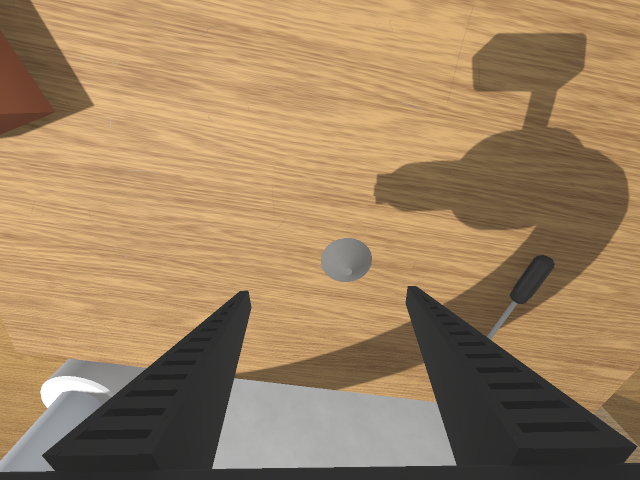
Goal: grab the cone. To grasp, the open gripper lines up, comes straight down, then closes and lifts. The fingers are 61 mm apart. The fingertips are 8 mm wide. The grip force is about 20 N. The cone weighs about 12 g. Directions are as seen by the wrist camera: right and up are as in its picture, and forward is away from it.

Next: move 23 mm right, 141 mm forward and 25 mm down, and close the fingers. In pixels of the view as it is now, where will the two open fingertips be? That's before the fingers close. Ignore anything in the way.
(315, 293) and (383, 291)

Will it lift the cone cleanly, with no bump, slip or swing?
No.

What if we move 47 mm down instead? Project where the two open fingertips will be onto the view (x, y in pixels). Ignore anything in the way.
(250, 418) and (406, 415)

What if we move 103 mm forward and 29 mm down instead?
(284, 308) and (364, 306)

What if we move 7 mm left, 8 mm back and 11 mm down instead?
(225, 334) and (394, 330)

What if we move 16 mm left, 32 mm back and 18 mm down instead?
(162, 388) and (383, 384)
